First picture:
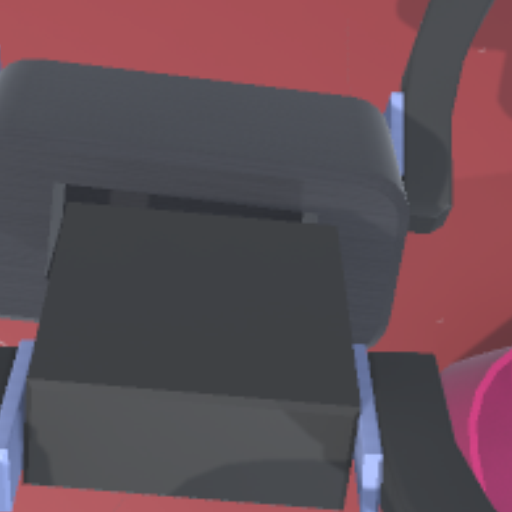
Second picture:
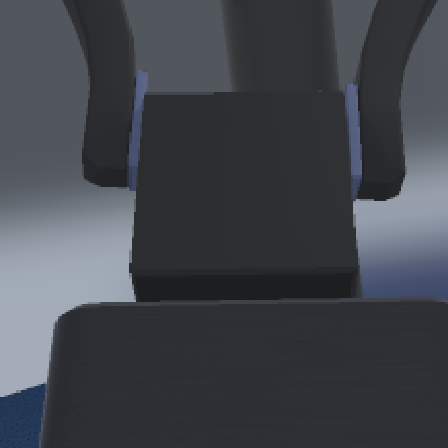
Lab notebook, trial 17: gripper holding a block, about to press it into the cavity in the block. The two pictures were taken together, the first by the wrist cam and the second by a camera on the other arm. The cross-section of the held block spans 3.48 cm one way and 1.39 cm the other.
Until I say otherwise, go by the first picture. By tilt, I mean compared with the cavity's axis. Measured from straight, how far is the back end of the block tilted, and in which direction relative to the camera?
3°, away from the camera

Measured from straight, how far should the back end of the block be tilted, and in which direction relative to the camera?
3°, toward the camera

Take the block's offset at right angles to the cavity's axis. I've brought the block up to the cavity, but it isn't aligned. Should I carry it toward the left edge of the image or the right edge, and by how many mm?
The left edge, 2.4 mm

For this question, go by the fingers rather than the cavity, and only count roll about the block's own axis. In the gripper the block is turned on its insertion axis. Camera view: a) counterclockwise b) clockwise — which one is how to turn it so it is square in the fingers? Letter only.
a

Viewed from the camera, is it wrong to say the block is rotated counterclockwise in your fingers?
Yes

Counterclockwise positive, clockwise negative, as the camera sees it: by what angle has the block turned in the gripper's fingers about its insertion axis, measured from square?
-5°

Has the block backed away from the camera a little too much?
No

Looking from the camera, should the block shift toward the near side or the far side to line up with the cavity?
Far side
